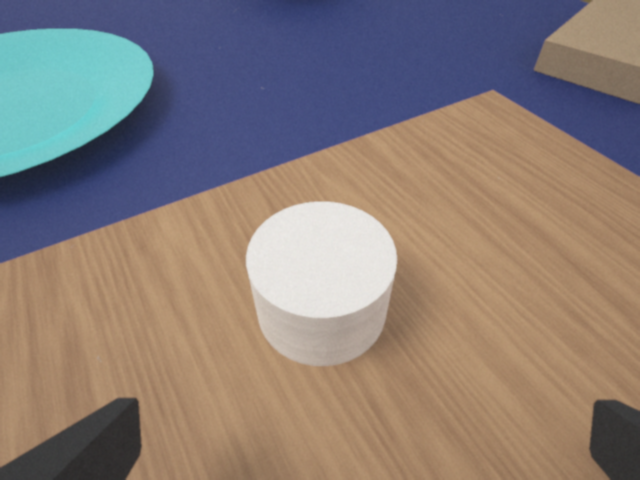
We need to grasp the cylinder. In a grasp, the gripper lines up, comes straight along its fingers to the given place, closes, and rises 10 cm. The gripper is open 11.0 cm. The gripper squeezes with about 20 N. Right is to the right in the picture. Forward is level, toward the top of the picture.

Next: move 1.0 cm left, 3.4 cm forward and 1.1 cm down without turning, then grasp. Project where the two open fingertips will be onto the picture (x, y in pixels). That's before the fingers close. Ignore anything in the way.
(151, 327) and (497, 328)

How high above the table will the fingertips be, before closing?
2.4 cm

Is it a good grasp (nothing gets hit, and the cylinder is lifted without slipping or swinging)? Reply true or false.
false

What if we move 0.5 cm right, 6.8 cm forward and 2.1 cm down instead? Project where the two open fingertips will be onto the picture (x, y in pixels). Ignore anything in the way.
(221, 263) and (504, 263)

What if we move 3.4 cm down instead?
(176, 461) and (538, 463)

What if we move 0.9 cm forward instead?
(150, 388) and (576, 390)

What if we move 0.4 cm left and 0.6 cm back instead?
(116, 451) and (586, 453)
